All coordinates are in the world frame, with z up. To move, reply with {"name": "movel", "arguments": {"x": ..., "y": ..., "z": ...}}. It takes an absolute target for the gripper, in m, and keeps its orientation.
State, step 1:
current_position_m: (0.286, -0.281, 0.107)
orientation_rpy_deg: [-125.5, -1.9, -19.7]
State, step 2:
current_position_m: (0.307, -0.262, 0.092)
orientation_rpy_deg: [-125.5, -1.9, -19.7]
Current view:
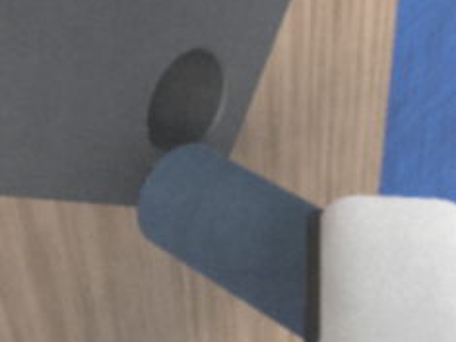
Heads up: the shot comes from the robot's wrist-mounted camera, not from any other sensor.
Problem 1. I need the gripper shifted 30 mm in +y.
{"name": "movel", "arguments": {"x": 0.307, "y": -0.232, "z": 0.092}}
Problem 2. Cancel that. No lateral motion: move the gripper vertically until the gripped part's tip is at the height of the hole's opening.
{"name": "movel", "arguments": {"x": 0.307, "y": -0.262, "z": 0.085}}
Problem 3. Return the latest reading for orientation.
[-125.5, -1.9, -19.7]
